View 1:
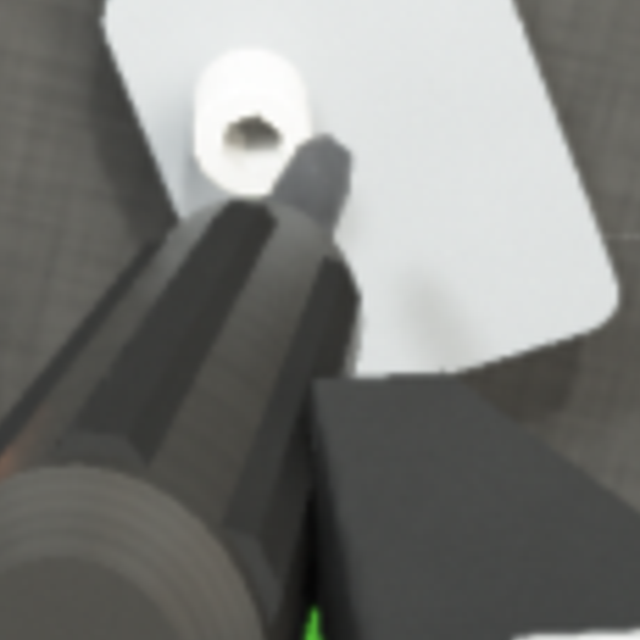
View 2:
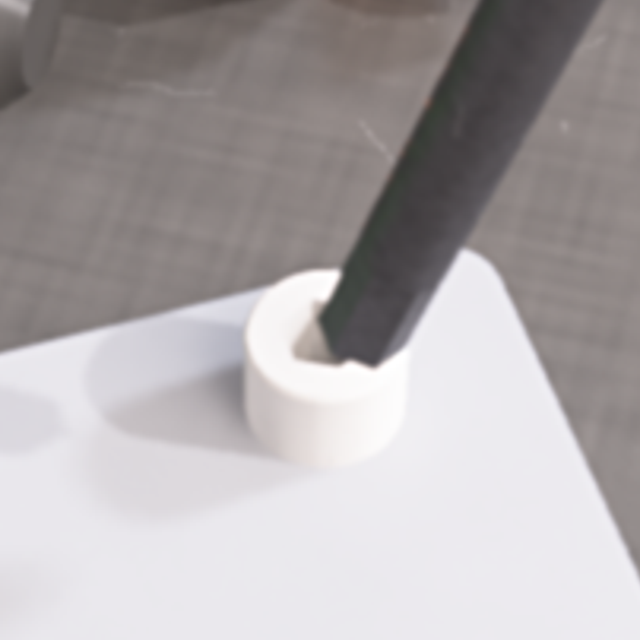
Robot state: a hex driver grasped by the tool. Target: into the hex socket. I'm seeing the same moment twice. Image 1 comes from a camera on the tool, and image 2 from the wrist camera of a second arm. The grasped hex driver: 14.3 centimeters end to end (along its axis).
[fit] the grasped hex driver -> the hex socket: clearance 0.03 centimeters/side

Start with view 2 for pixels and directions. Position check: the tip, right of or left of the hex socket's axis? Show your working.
Tip at (357,340), hex socket at (326,333)
Gap along the axis ≈ 9.9 mm
Pushed straight in, it lands at (353,411)
Its miss has a component of 30.8 px right
Scale that way ≈ 11.63 px/mm
Offset = 30.8 / 11.63 = 2.6 mm
So: Right
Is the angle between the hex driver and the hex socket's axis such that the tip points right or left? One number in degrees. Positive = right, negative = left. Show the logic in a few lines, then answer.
Tip at (357,340)
20 mm back along its center line: (452,163)
If it were straight, that would be at (364,175)
The difference has a component of 88.1 px right
At about 13.51 px/mm, that's 88.1 / 13.51 = 6.5 mm
Its back end leans asin(6.5 / 20) = 19° that way, so its tip points left
So: -19
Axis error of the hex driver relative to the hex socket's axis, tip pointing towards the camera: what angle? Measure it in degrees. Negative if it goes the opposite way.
8
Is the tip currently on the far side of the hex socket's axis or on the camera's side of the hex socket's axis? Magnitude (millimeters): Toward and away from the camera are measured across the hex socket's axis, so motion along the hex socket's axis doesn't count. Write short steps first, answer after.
View 2: tip at (357,340), hex socket at (326,333)
View 1: tip at (323,165), hex socket at (252,143)
Let g be the gap along the axis, d the offset away from view 2's camera, and s the offset to the right in view 2
s ≈ 2.6 mm
In view 2 it looks -0.5 mm out along the axis: 0.61 g + 0.79 d - 0.01 s = -0.5
In view 1 it looks 8.3 mm across the axis (right is positive): -1.0 d + 0.01 s = 8.3
Solving: g = 9.9 mm, d = -8.3 mm
So: Camera's side, 8.3 mm
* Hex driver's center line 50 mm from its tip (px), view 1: (278,259)
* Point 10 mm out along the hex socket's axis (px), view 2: (327,259)
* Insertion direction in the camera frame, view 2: [0.05, 0.53, 0.85]
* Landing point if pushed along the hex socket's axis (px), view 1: (319,124)
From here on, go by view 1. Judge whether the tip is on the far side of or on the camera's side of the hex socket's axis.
Camera's side
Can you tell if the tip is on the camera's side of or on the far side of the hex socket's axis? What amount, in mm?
Camera's side, 2.3 mm
